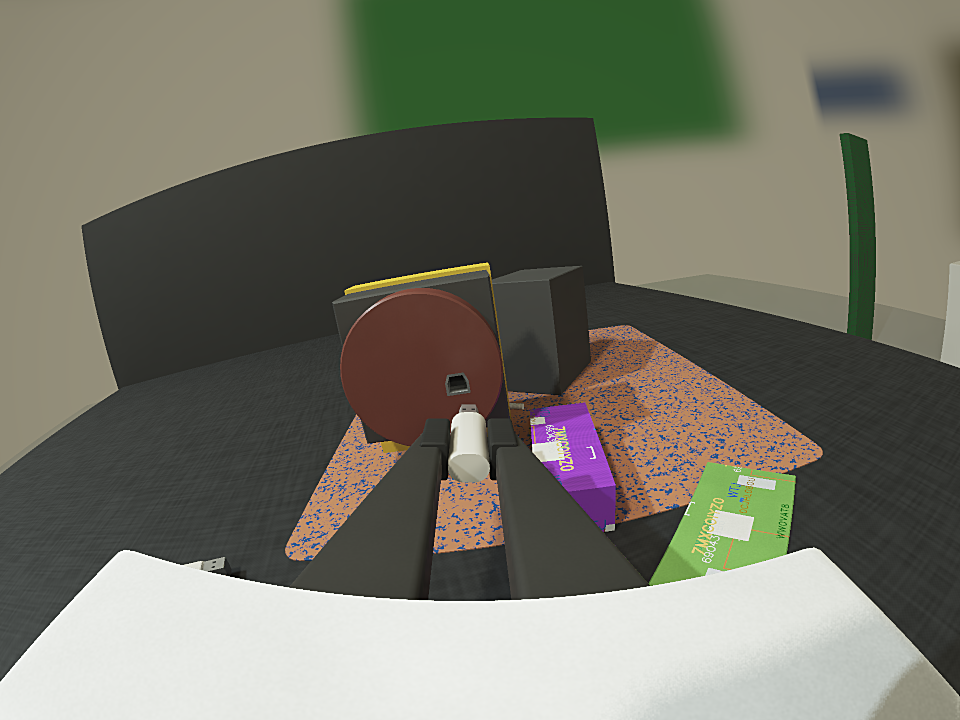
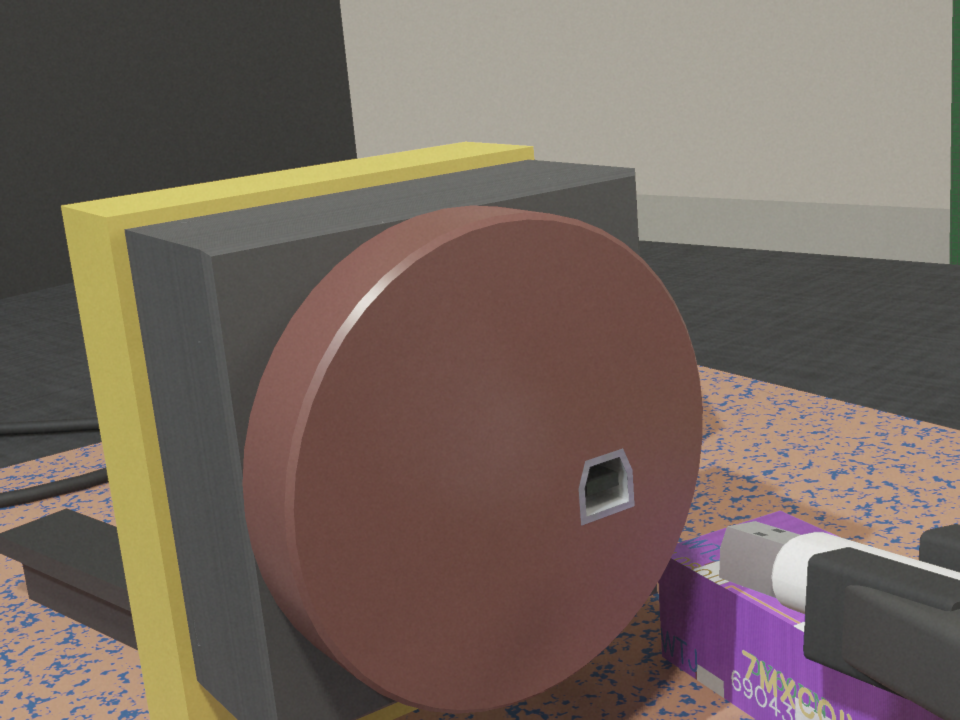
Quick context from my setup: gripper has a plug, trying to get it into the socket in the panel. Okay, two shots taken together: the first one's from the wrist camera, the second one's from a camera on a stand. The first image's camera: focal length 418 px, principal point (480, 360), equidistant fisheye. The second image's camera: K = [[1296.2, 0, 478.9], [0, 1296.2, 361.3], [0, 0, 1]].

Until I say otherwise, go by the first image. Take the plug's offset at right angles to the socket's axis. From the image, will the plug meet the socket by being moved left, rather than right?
Yes
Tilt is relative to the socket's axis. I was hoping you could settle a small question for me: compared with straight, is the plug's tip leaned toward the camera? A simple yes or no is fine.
No
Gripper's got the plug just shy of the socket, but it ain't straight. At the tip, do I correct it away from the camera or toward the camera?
Toward
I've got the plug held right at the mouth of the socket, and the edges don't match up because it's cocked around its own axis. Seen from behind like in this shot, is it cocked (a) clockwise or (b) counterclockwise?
a
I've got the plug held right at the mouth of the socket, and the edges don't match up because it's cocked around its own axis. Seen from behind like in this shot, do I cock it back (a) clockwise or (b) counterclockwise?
b
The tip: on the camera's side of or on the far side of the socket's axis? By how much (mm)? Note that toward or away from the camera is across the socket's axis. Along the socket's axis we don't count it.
far side, 3.7 mm
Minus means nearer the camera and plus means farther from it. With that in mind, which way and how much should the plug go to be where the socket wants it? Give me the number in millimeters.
-3.7 mm
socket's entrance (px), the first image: (457, 384)
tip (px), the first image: (468, 412)
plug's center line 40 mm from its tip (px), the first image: (468, 457)
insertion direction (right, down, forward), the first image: [-0.03, -0.29, 0.96]
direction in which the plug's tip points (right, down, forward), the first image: [-0.03, -0.23, 0.97]
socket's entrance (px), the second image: (606, 485)
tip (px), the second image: (738, 548)
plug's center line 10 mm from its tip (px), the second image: (791, 565)
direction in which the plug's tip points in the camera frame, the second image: [-0.56, -0.12, 0.82]
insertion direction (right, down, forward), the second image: [-0.57, -0.17, 0.81]
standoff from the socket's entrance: 23.9 mm
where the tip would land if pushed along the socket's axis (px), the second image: (629, 504)
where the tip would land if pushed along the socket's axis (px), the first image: (468, 391)
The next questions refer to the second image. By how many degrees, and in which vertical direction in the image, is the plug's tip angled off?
3° down
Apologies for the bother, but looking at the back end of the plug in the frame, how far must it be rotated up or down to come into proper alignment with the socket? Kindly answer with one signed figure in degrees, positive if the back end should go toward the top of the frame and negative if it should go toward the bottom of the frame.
-3°
